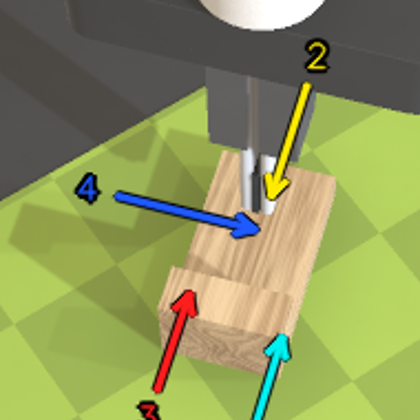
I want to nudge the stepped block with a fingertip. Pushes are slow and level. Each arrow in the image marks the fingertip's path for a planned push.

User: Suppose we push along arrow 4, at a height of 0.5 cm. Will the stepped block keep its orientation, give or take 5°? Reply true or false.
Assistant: false
